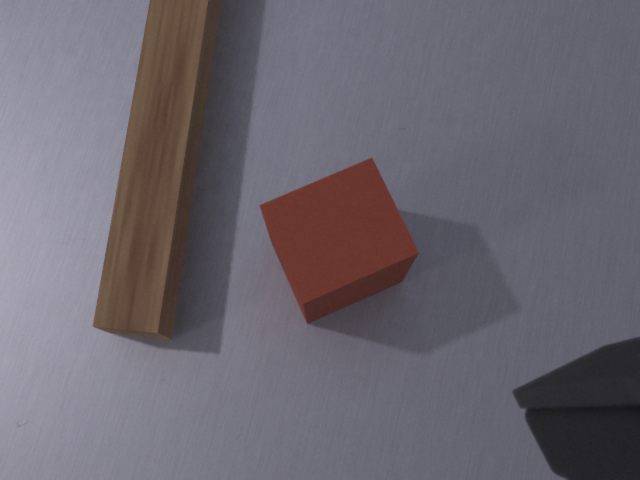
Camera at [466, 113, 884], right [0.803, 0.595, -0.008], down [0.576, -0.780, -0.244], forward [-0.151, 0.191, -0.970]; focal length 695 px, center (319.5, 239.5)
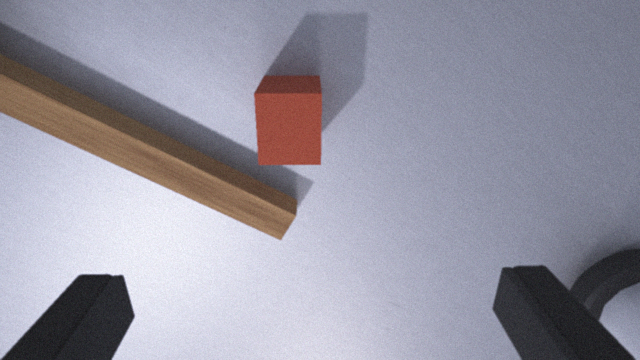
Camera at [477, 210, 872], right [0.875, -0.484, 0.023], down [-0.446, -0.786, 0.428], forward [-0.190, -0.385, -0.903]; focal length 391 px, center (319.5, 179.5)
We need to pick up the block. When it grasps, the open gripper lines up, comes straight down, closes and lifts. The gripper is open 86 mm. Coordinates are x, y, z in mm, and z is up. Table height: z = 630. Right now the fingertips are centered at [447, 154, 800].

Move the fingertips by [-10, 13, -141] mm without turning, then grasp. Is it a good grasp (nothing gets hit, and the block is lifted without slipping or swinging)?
Yes

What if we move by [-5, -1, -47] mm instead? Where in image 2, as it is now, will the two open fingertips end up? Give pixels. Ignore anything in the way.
[175, 208] and [424, 204]

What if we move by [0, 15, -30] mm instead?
[138, 186] and [435, 181]

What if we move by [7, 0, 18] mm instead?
[122, 344] and [572, 334]
